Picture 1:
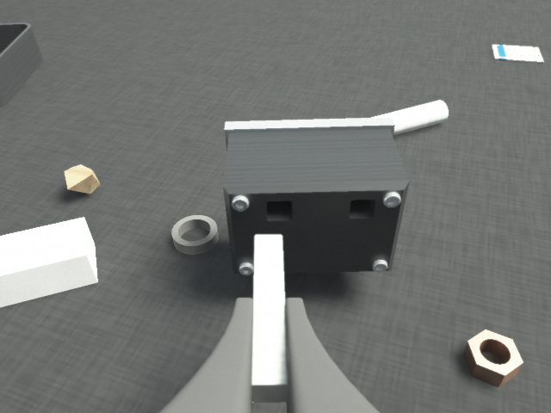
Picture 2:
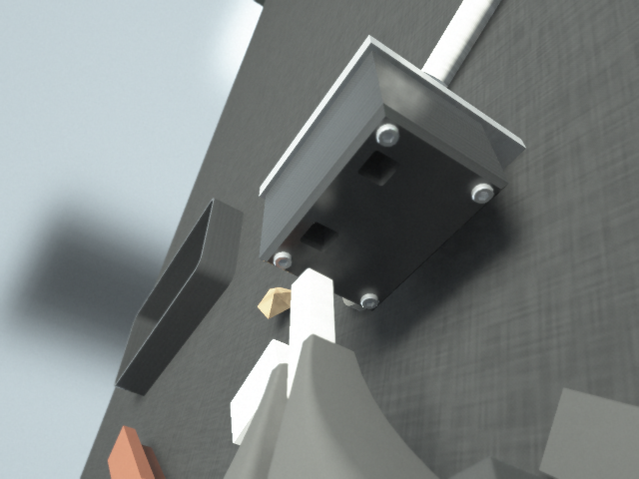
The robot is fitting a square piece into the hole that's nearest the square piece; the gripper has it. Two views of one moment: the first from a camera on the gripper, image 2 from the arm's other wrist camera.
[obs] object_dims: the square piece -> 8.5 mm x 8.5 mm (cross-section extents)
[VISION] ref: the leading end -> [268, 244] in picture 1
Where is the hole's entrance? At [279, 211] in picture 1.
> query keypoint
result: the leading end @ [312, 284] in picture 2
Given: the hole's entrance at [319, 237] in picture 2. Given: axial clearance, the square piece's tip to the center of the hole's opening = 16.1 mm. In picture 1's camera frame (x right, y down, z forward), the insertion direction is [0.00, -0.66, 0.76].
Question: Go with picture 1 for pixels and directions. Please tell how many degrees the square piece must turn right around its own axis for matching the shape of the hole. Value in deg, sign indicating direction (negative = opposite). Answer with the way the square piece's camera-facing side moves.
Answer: -2

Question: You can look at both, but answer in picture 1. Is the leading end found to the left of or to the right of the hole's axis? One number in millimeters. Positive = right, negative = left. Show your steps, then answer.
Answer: Leading end at [268, 244], hole at [279, 211]
Gap along the axis ≈ 16.1 mm
Pushed straight in, it lands at [268, 211]
Its miss has a component of 11.0 px left
Scale that way ≈ 2.93 px/mm
Offset = 11.0 / 2.93 = 3.8 mm
Answer: -3.8

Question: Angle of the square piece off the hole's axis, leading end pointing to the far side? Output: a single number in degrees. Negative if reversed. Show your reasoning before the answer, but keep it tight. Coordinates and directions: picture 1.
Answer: Leading end at [268, 244]
30 mm back along its center line: [269, 323]
If it were straight, that would be at [268, 323]
The difference has a component of 0.3 px to the near side
At about 2.24 px/mm, that's 0.3 / 2.24 = 0.1 mm
Its tail end leans asin(0.1 / 30) = 0° that way
Answer: 0

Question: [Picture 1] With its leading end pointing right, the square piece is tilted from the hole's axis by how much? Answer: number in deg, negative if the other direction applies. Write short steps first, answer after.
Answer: Leading end at [268, 244]
30 mm back along its center line: [269, 323]
If it were straight, that would be at [268, 323]
The difference has a component of 1.0 px right
At about 3.73 px/mm, that's 1.0 / 3.73 = 0.3 mm
Its tail end leans asin(0.3 / 30) = 1° that way, so its leading end points left
Answer: -1
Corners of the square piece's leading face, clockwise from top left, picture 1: [254, 234], [282, 234], [281, 253], [255, 254]
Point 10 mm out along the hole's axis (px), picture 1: [279, 231]
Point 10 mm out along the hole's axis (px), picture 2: [319, 260]
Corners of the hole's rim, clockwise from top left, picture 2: [315, 220], [340, 233], [323, 253], [298, 240]
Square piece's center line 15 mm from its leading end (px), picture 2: [312, 325]
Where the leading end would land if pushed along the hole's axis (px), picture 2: [312, 245]
